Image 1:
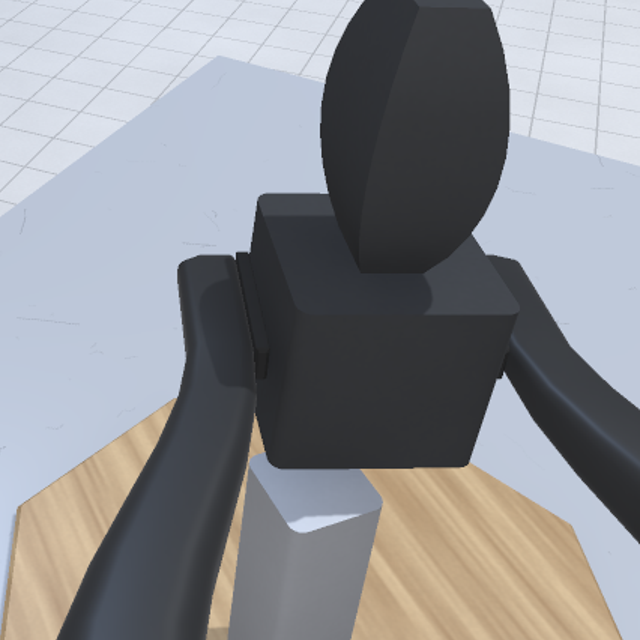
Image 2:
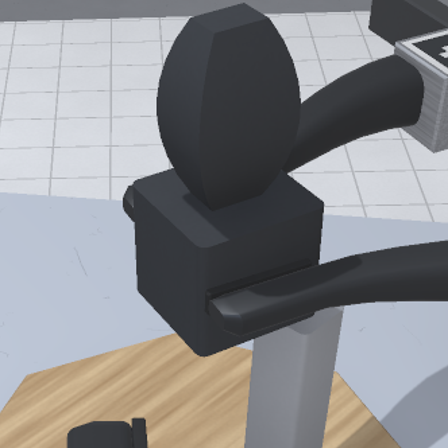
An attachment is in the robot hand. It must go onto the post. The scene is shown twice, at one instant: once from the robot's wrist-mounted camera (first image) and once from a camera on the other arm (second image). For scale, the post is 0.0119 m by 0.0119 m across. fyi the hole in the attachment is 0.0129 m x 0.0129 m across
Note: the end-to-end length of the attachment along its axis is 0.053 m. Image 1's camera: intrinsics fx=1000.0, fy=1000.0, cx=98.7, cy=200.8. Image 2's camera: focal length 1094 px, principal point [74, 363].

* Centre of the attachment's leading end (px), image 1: [345, 398]
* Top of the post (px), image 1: [314, 481]
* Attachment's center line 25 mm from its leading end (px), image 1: [383, 231]
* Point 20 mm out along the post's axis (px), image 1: [337, 349]
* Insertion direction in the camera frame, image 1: [-0.01, 0.84, 0.54]
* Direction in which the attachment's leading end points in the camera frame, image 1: [-0.04, 0.85, 0.53]
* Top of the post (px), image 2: [300, 306]
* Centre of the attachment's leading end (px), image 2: [223, 301]
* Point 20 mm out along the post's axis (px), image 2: [311, 213]
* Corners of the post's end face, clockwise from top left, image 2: [252, 307], [294, 278], [347, 306], [306, 337]
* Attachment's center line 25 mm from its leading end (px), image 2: [226, 181]
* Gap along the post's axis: 1.2 mm
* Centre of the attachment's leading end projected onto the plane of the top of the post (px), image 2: [223, 306]
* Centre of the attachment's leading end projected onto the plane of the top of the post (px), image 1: [343, 405]
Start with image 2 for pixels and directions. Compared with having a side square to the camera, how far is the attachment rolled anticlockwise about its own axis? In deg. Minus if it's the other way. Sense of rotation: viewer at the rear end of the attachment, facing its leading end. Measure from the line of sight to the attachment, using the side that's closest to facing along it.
32
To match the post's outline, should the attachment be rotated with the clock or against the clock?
against
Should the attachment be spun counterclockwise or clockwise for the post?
Counterclockwise
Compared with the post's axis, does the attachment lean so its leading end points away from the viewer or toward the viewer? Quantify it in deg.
1 deg toward
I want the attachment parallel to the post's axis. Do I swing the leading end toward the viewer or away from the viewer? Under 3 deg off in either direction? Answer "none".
none
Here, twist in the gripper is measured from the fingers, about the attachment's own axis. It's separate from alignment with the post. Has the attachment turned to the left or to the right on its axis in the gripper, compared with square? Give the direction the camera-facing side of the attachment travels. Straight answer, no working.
Right
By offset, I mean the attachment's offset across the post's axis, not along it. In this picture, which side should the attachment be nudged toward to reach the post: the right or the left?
It should be nudged toward the right.
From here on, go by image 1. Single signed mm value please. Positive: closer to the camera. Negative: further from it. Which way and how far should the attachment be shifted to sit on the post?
13.6
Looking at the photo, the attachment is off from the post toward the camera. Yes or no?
No
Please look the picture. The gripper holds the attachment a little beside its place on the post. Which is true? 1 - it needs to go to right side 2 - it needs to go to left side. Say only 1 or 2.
2
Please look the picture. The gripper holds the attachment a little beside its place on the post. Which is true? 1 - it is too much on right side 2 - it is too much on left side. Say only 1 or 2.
1
